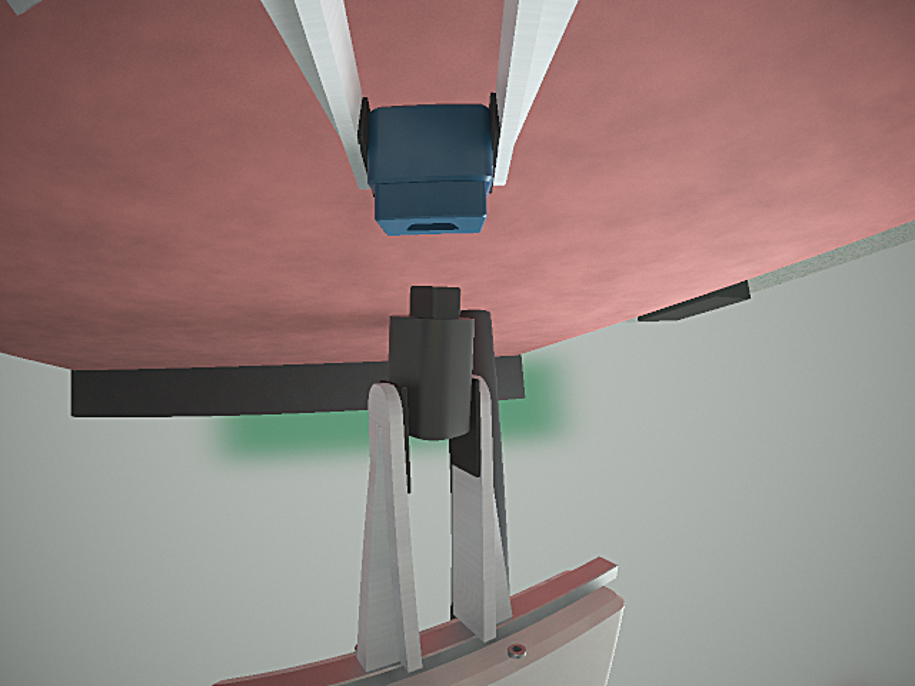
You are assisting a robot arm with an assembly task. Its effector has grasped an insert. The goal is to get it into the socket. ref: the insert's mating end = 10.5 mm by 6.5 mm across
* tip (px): (432, 286)
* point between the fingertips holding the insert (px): (429, 380)
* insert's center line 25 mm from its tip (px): (428, 407)
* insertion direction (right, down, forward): [-0.03, -1.00, -0.07]
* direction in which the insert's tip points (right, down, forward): [0.04, -0.99, -0.10]
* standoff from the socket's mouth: 12.8 mm
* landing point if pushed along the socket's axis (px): (431, 224)
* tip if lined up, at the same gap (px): (433, 287)

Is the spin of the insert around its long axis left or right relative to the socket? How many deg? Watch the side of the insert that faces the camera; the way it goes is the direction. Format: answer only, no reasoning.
left, 43°

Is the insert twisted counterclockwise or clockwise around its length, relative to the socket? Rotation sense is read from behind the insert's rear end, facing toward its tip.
counterclockwise

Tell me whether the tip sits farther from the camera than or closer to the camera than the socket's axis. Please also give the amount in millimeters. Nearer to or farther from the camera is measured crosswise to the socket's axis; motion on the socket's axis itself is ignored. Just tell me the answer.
closer, 2.4 mm

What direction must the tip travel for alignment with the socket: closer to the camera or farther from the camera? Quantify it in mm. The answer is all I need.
farther, 2.4 mm

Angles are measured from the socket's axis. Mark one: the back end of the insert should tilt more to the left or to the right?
right

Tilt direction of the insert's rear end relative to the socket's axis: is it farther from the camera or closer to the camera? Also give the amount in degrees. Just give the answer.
farther, 2°
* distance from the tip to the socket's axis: 2.4 mm
